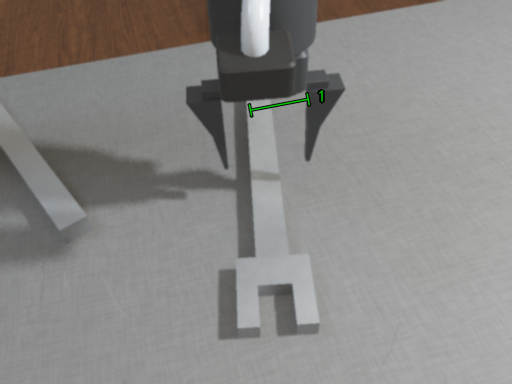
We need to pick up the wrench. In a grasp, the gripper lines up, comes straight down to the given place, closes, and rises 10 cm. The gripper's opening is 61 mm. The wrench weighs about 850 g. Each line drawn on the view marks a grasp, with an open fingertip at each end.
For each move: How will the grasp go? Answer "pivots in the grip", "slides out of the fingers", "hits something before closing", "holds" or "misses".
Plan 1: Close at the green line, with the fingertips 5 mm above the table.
hits something before closing
